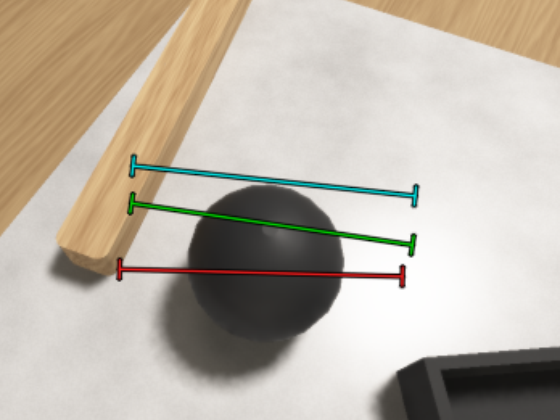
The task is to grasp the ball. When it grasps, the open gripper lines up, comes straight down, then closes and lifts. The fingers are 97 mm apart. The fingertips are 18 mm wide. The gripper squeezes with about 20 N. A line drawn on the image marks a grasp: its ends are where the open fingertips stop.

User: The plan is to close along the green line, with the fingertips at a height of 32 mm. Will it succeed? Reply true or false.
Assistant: true
